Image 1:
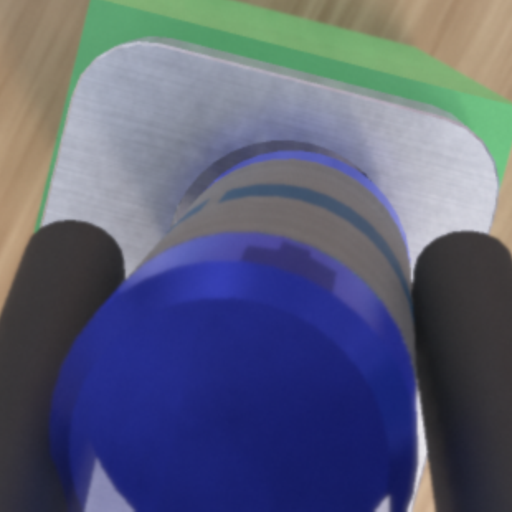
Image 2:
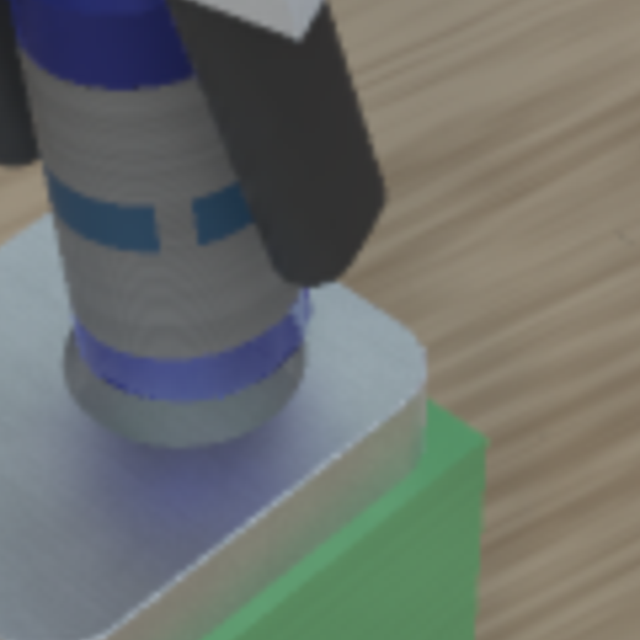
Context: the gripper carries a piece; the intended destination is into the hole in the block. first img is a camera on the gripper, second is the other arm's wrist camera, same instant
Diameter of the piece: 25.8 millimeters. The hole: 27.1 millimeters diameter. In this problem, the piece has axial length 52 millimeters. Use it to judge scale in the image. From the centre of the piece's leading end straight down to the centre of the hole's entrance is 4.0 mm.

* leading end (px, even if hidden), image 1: (295, 260)
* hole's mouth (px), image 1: (283, 255)
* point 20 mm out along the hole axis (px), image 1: (282, 305)
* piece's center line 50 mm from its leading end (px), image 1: (231, 441)
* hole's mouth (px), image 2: (184, 357)
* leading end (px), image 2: (195, 332)
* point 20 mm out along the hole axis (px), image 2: (176, 218)
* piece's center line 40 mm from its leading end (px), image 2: (147, 23)
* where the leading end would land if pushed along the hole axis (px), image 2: (196, 359)
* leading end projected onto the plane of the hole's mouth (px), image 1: (294, 252)
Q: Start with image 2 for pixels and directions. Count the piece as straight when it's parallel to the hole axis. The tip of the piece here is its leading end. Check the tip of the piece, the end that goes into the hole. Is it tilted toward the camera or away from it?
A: Toward the camera
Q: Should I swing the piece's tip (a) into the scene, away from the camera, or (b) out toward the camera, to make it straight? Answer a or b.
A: a
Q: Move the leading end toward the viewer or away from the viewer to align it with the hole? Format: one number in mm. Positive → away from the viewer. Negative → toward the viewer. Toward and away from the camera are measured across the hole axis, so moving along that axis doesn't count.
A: +0.4
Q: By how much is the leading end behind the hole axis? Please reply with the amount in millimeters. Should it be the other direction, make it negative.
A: -0.4
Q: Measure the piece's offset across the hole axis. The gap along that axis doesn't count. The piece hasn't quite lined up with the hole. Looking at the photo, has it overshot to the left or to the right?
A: It has overshot to the right.
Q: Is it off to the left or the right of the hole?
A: right
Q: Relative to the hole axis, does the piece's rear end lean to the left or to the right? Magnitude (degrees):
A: left, 5°
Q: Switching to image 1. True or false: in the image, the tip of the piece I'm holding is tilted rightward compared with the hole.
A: True
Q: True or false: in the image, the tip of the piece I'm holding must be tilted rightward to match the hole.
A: False
